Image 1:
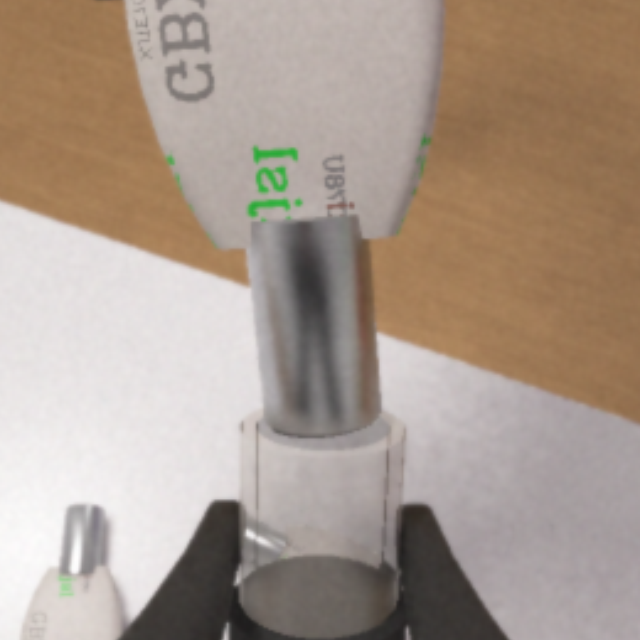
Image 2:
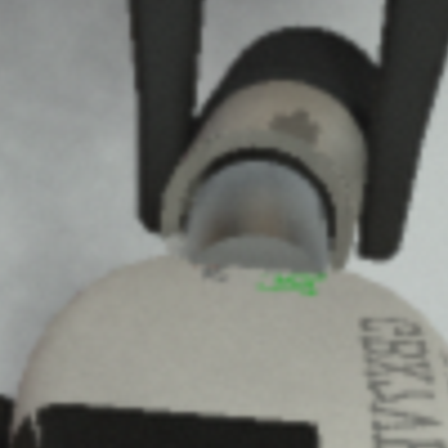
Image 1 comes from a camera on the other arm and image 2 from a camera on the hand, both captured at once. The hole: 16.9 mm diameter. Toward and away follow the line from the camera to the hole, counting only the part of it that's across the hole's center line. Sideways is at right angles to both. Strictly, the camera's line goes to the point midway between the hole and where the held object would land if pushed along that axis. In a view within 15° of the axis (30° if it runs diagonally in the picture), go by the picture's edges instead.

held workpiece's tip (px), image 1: x=323, y=417
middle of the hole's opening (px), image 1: x=323, y=425
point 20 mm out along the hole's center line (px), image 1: x=328, y=269
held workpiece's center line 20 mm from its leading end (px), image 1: x=309, y=261
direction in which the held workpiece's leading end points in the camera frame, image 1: [0.07, 0.96, 0.26]
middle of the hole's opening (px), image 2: x=258, y=222
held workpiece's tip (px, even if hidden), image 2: x=257, y=226
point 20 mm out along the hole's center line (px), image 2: x=232, y=285
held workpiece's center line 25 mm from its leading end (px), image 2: x=253, y=309
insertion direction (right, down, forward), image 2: [0.06, -0.22, 0.97]
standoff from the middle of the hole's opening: 1.1 mm
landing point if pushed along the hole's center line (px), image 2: x=258, y=223
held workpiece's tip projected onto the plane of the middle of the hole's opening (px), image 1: x=323, y=425

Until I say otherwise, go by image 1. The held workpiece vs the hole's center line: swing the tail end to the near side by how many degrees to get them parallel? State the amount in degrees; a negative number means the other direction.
0

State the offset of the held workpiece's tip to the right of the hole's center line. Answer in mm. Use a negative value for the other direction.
0.0

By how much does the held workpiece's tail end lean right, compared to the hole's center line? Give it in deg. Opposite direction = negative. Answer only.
-6

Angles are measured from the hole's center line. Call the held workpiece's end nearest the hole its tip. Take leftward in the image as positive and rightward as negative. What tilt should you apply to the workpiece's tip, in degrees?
6°

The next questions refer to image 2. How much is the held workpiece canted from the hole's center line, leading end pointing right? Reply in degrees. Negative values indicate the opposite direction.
-6

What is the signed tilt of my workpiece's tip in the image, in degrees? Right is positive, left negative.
-6°
